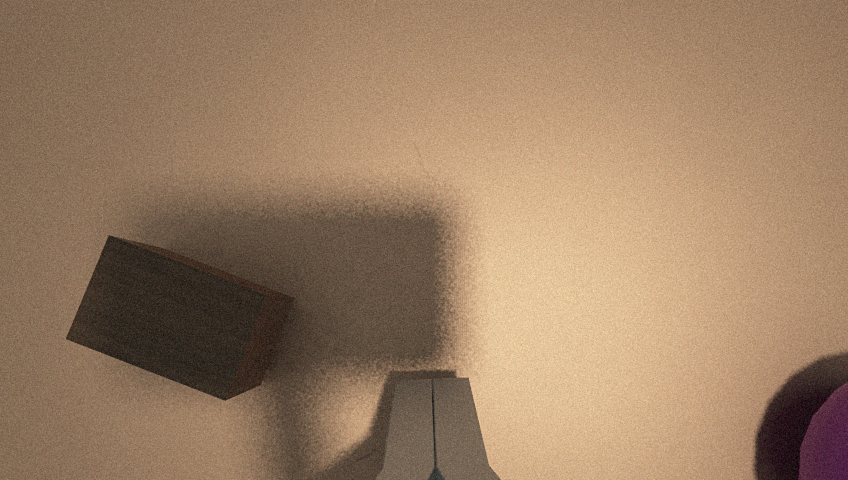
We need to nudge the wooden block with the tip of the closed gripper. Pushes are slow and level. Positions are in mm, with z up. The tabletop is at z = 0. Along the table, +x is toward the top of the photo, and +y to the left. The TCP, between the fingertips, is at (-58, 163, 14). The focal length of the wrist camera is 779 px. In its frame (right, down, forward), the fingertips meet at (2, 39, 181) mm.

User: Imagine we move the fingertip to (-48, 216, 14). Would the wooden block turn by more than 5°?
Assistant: Yes.
